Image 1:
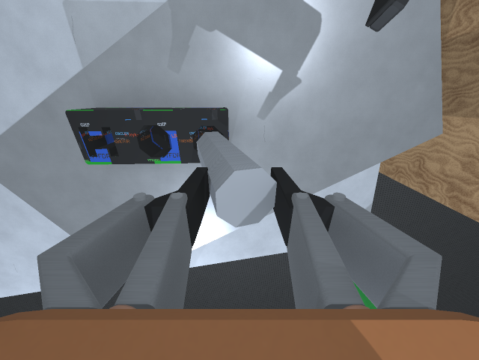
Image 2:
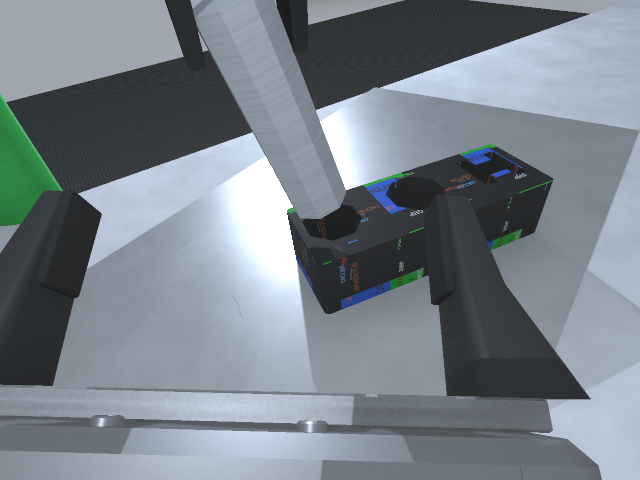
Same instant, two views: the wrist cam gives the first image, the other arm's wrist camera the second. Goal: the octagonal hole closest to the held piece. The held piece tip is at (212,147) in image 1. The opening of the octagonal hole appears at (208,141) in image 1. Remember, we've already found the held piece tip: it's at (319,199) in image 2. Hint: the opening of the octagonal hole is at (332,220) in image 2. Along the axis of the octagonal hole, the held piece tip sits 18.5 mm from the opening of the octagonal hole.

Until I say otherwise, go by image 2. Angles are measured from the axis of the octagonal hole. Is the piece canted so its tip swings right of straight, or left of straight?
Right
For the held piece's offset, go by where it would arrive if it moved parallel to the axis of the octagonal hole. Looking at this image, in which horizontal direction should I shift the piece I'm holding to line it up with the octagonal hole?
To the right.
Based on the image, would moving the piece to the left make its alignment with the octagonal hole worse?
Yes
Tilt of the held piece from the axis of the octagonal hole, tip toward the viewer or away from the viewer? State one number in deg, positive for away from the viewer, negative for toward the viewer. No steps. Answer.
6
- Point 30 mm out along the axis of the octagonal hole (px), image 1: (205,147)
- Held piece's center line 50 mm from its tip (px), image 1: (221,160)
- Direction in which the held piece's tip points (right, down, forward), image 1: [-0.29, -0.40, 0.87]
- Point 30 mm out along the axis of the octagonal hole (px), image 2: (328,182)
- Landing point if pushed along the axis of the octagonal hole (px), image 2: (321,221)
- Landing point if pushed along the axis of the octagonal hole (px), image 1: (213,143)
